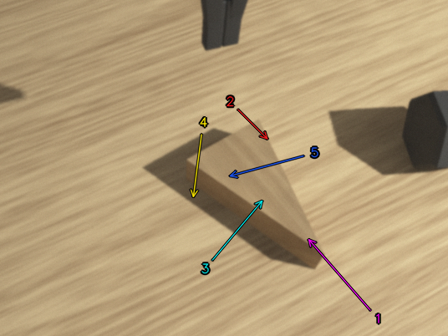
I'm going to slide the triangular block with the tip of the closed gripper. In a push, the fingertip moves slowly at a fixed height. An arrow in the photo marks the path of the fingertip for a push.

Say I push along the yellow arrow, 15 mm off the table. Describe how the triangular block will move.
It slides, and turns counterclockwise by about 35° (seen from above).
